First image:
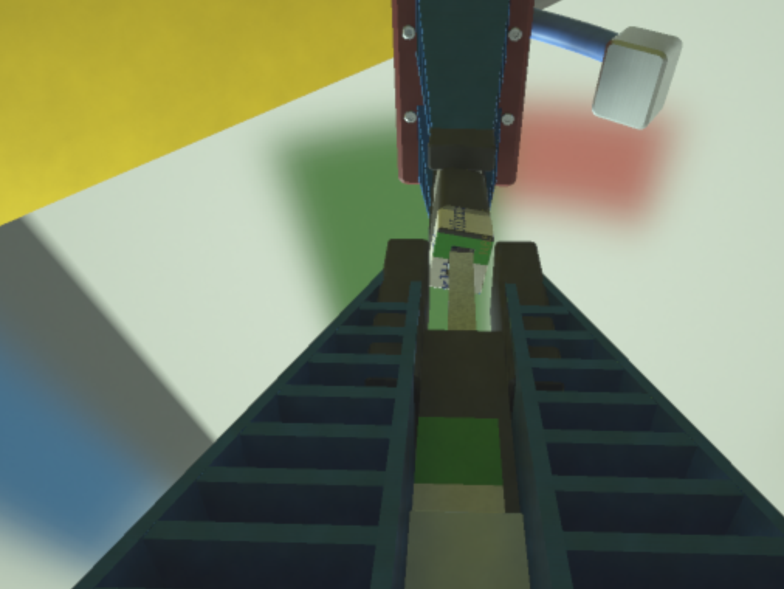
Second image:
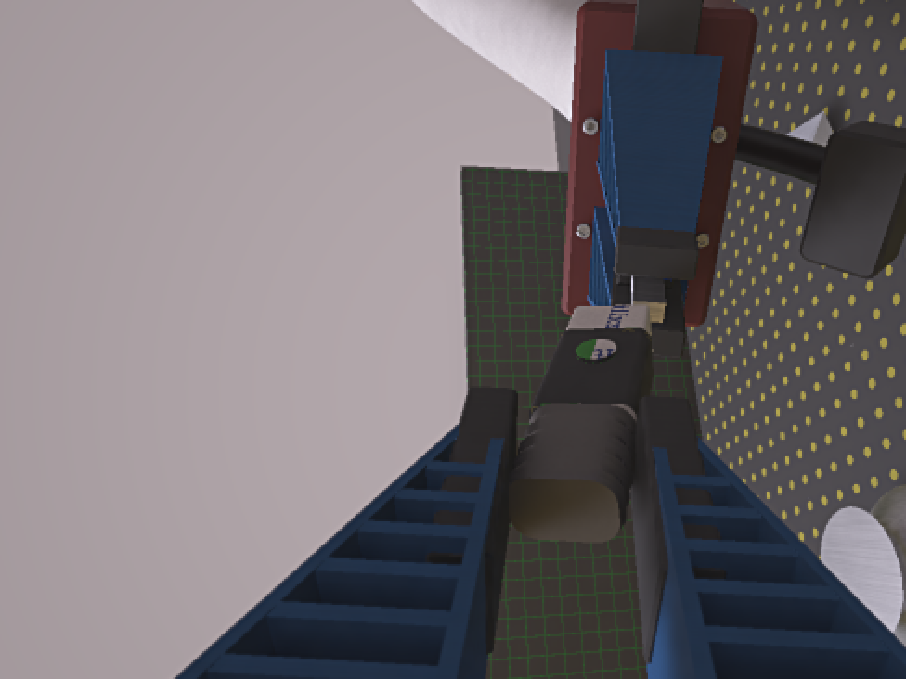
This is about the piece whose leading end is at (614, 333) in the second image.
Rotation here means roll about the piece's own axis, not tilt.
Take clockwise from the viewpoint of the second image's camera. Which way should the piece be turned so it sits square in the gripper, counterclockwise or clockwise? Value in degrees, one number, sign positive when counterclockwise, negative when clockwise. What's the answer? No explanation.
-9.5
